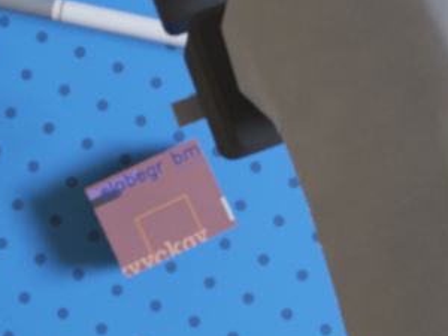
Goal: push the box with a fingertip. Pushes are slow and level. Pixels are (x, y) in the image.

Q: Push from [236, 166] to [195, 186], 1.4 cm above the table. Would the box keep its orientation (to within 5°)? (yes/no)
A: yes
